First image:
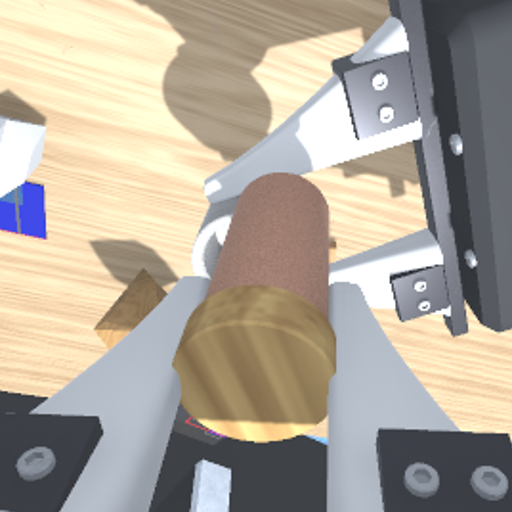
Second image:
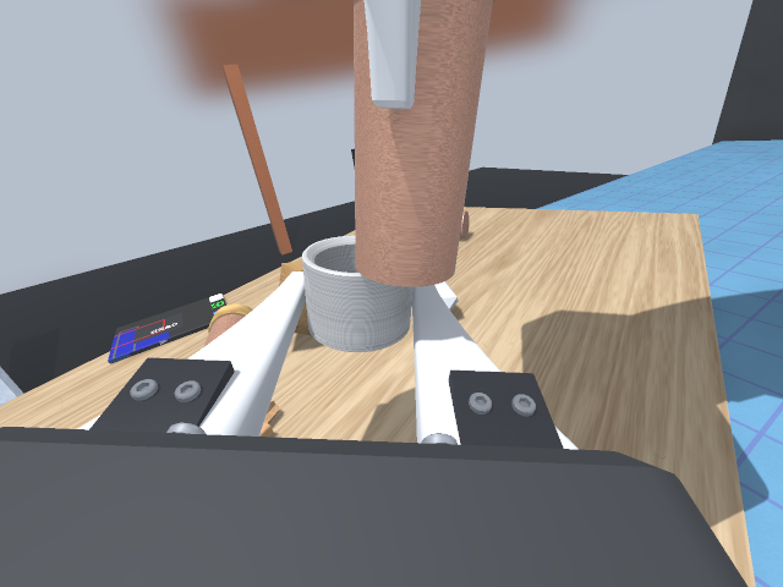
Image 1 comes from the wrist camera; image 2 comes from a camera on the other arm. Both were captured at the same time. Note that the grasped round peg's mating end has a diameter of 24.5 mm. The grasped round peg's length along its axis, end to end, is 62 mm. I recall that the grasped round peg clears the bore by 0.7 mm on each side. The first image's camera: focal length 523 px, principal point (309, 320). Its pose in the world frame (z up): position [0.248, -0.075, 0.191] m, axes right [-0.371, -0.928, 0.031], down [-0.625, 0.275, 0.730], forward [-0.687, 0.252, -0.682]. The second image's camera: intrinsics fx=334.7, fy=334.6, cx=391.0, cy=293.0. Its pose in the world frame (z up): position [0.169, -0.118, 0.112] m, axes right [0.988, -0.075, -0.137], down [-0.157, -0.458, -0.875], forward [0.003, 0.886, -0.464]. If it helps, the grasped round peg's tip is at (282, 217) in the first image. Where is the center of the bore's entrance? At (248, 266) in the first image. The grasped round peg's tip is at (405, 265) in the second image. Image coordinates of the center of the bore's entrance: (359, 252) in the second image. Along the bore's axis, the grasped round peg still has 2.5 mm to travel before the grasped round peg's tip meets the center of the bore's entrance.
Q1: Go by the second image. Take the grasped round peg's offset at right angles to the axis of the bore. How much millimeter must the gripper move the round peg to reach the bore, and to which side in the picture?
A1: 12.3 mm to the left
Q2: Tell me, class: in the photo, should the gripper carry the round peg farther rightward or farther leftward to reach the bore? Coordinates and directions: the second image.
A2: It should carry it farther leftward.
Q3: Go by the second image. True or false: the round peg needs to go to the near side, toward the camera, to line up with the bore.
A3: False
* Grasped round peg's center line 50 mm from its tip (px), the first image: (262, 341)
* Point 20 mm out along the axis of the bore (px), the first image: (238, 308)
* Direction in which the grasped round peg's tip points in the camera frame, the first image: [0.04, -0.61, 0.79]
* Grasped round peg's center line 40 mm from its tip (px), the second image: (417, 72)
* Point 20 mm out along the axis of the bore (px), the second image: (358, 180)
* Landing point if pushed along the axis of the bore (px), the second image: (404, 274)
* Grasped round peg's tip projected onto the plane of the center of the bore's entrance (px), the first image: (283, 213)
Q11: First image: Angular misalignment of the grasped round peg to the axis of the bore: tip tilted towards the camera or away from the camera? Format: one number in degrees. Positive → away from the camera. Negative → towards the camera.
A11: 0
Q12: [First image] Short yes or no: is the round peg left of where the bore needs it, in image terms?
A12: No
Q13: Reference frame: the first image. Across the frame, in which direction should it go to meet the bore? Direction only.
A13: left
